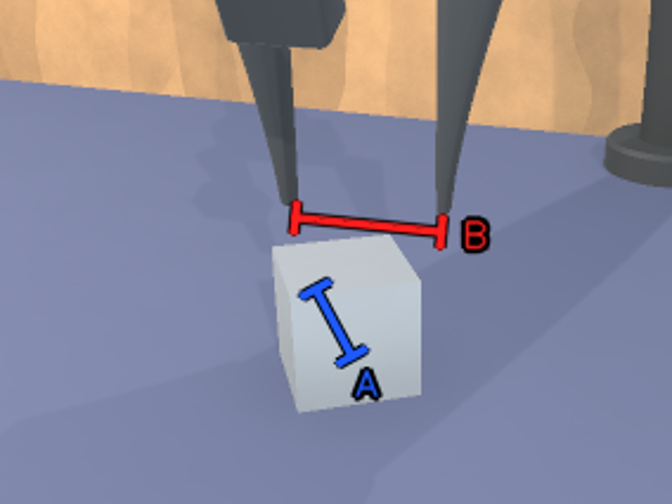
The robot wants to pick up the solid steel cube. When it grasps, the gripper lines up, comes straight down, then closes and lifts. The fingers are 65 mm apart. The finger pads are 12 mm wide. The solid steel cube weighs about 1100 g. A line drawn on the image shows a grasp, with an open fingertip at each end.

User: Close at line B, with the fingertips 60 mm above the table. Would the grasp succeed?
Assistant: No.
